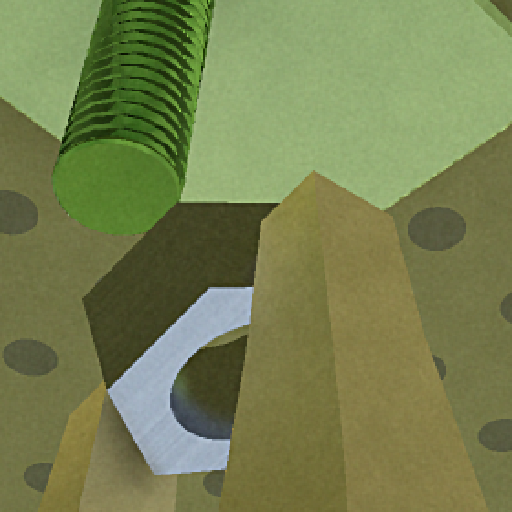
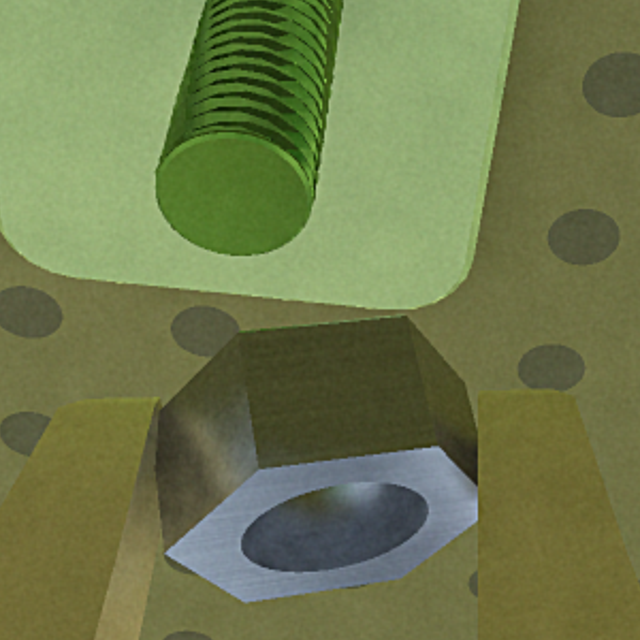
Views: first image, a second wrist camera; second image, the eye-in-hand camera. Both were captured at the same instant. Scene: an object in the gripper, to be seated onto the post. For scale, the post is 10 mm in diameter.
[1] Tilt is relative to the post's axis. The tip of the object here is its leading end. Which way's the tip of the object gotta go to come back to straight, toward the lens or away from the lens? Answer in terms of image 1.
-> Toward

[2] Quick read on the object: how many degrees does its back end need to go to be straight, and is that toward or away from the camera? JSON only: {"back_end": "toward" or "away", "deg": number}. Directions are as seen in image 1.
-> {"back_end": "away", "deg": 5}

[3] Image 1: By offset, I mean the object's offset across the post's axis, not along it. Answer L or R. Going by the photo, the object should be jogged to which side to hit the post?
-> L

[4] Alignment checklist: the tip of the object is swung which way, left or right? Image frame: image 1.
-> left

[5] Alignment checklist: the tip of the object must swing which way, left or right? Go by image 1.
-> right

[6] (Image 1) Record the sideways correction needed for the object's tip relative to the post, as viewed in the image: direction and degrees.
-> Right, 19°
